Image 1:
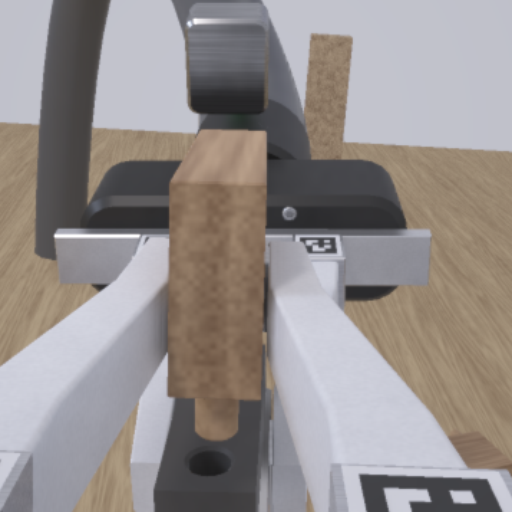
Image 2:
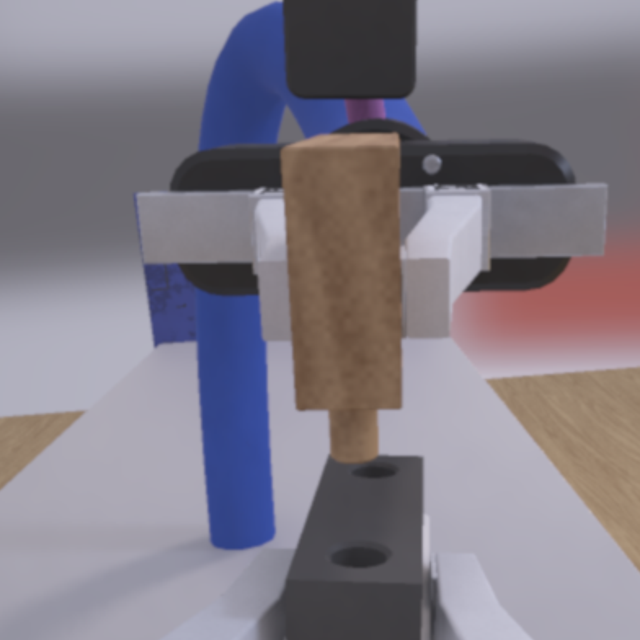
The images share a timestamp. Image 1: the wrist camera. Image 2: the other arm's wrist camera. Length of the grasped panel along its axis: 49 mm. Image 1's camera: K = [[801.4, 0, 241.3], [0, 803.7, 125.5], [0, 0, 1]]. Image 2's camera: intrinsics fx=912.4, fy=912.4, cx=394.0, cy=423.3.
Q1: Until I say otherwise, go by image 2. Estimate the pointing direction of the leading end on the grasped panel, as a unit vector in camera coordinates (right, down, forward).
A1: [0.02, 0.94, 0.33]
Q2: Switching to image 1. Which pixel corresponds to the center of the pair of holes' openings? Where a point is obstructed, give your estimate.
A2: x=218, y=405
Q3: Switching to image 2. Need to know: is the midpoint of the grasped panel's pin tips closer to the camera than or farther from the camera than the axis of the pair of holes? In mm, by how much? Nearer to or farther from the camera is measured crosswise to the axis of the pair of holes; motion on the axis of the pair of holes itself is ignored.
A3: Farther, 12 mm
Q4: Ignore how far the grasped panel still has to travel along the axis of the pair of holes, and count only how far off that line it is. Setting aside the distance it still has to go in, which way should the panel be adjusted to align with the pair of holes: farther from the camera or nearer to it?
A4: Nearer
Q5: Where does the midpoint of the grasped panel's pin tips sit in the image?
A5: x=359, y=416
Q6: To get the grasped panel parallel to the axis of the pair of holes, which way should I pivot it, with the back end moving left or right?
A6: Right
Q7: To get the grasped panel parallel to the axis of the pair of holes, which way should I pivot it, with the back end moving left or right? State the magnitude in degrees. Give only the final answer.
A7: Right, 2.2°
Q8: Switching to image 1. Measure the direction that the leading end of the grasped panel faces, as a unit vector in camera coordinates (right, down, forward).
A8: [-0.02, 0.99, 0.14]
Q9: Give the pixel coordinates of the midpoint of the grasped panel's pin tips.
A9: x=222, y=381
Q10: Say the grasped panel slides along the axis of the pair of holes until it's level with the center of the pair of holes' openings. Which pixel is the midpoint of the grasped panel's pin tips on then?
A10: x=223, y=437
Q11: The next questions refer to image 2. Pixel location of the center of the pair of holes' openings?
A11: x=367, y=506
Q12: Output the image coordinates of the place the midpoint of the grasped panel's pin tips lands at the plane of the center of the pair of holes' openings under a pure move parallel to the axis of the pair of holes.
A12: x=359, y=482
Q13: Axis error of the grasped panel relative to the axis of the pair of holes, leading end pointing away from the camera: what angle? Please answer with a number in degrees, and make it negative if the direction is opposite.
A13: 3.6
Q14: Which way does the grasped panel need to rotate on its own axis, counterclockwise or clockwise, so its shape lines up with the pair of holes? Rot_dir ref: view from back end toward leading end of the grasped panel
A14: Clockwise
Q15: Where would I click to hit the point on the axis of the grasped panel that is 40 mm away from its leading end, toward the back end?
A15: x=352, y=191
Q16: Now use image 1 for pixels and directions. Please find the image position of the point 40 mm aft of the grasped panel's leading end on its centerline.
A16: x=226, y=192
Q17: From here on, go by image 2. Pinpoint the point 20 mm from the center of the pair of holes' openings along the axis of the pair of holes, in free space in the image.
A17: x=368, y=394
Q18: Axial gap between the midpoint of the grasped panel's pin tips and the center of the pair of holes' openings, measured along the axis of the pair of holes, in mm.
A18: 13 mm
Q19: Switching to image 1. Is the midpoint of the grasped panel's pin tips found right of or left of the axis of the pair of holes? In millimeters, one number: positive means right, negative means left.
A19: 1
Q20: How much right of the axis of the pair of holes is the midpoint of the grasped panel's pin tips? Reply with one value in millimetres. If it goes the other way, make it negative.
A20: 1
